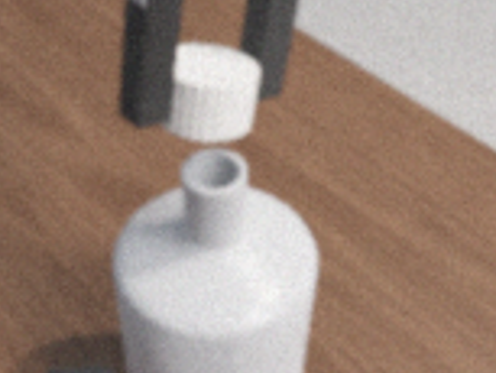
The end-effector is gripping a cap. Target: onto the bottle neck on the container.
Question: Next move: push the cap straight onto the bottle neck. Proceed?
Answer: Not yet. Tilt the cap's back end 7.4° left and 12.1° to the near side, pivoting on its leading end. Move the cap 2.8 mm right and 2.9 mm to the far side. Then push it straight on.
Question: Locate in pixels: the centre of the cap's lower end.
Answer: (201, 117)
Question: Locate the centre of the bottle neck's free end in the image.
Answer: (214, 170)
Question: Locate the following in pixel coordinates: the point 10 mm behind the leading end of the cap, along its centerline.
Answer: (207, 74)
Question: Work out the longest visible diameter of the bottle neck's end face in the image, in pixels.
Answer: 65 px
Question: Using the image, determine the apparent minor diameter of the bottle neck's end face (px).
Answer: 44 px
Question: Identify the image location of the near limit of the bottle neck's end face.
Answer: (214, 193)
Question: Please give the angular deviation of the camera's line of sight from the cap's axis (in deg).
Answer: 63.7°
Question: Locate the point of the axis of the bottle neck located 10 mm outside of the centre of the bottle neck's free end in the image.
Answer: (214, 138)
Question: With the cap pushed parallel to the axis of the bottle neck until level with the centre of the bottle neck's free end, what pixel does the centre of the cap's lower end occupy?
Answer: (202, 179)
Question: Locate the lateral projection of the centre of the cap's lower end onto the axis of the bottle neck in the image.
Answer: (214, 108)
